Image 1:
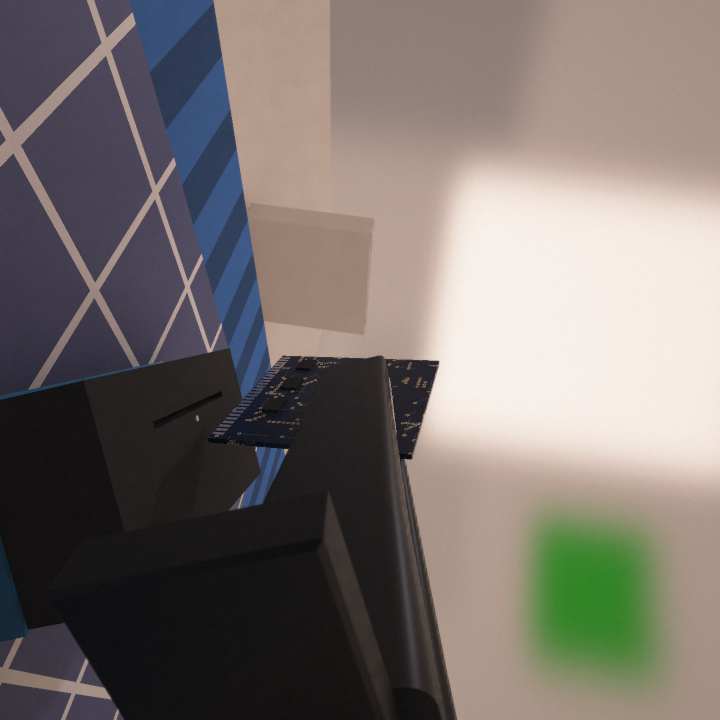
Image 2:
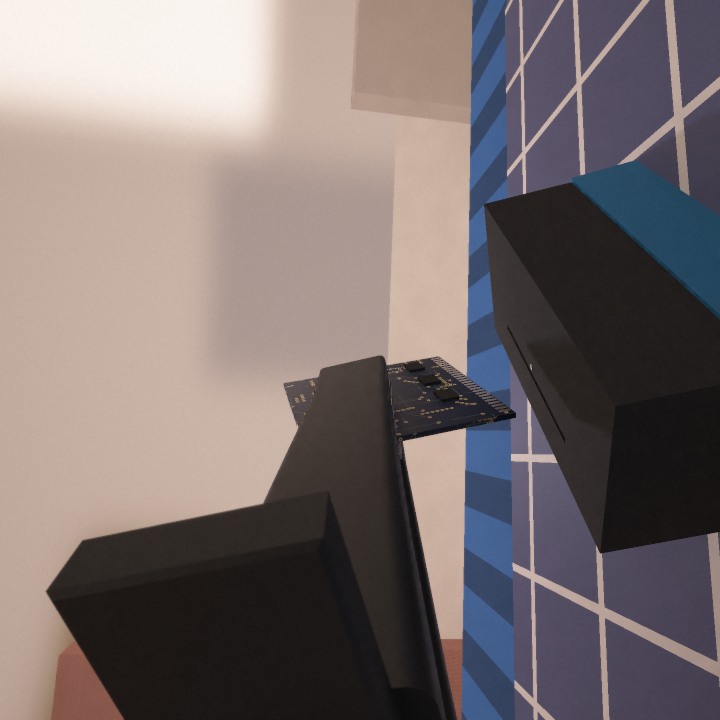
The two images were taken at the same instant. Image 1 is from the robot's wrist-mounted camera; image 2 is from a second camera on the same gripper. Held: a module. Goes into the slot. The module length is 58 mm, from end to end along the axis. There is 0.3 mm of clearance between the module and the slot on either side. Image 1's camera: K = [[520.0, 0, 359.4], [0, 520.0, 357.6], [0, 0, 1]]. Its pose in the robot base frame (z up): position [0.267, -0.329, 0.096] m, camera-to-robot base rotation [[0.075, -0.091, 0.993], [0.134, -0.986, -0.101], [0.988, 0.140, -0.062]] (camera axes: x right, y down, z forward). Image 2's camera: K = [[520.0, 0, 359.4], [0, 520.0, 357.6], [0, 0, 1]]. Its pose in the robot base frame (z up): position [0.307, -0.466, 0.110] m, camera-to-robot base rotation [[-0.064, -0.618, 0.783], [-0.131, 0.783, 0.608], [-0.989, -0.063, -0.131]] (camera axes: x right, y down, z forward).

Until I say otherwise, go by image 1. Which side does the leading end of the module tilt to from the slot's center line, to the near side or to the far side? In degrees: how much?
11 deg to the far side
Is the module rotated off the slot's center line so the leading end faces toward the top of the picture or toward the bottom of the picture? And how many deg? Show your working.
Leading end at (250, 393)
50 mm back along its center line: (400, 401)
If it were straight, that would be at (399, 359)
The difference has a component of 39.6 px toward the bottom of the picture
At about 3.23 px/mm, that's 39.6 / 3.23 = 12.3 mm
Its back end leans asin(12.3 / 50) = 14° that way, so its leading end points toward the top of the picture
Answer: 14 deg up
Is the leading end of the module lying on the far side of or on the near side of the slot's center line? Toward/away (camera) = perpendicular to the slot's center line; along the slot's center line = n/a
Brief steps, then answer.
Image 1: leading end at (250, 393), slot at (193, 407)
Image 2: leading end at (472, 382), slot at (532, 376)
Let g be the gap along the axis, d the offset away from image 1's camera, and s the offset downward in image 1
s ≈ -0.4 mm
In image 1 it looks 18.2 mm out along the axis: 0.92 g + 0.4 d = 18.2
In image 2 it looks -2.1 mm across the axis (down is positive): -0.76 d - 0.65 s = -2.1
Solving: g = 18.4 mm, d = 3.1 mm
Answer: far side
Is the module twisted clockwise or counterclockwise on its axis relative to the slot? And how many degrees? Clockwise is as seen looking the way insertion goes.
19 deg counterclockwise
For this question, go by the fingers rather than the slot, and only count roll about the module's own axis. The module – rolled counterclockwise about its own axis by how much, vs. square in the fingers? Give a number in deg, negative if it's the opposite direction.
+1
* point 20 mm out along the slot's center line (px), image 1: (252, 393)
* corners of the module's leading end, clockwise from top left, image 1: (281, 356), (282, 360), (209, 440), (208, 436)
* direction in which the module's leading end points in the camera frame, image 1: [-0.96, -0.03, 0.27]
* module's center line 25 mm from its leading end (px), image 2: (398, 396)
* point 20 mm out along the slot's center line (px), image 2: (469, 389)
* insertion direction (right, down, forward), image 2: [0.97, -0.22, -0.09]
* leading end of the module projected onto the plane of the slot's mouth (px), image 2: (529, 369)
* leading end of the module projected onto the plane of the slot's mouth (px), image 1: (197, 405)
